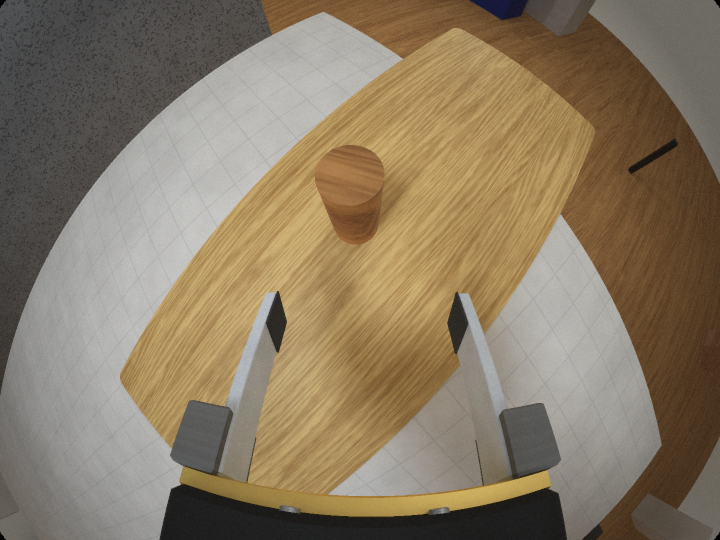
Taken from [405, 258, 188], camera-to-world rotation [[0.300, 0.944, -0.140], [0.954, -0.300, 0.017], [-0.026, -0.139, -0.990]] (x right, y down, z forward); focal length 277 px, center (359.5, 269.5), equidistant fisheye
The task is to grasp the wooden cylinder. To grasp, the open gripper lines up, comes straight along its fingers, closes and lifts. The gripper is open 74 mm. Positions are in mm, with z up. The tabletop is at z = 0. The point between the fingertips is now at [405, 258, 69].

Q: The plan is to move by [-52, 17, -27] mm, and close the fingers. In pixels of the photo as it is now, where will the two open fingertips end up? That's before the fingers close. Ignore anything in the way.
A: [303, 209] and [433, 209]

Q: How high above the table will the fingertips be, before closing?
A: 41 mm

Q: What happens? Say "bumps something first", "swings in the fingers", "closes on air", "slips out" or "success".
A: success
